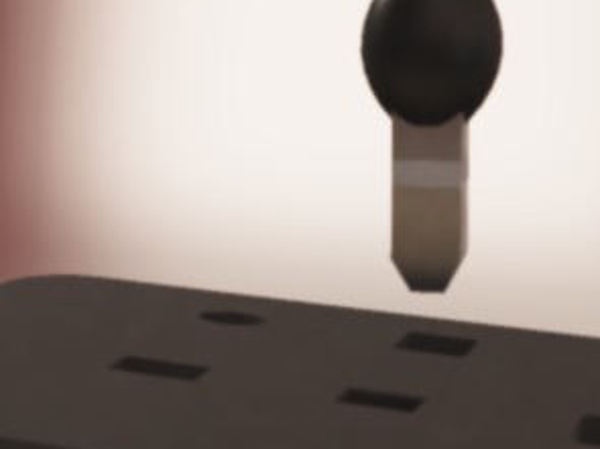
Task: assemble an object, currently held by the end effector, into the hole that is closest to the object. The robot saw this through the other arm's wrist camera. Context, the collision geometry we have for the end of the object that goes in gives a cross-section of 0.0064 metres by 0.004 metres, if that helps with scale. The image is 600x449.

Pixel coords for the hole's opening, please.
(380, 399)
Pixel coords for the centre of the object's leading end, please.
(428, 291)
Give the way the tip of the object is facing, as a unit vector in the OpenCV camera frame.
[0.05, 0.97, 0.23]
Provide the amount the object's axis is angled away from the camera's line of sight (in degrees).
77 degrees
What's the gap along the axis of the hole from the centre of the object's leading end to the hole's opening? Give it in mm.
11 mm
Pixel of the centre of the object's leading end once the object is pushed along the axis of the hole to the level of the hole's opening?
(420, 404)
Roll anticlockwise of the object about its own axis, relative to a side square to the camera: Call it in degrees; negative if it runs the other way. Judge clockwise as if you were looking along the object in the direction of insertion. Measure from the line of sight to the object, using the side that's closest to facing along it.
-10
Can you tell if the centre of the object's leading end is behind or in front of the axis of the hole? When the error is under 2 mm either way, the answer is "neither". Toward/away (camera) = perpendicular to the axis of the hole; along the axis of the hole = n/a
neither
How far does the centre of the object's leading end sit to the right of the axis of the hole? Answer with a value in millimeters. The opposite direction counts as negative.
4
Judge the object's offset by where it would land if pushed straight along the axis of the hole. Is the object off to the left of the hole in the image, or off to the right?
It's off to the right.
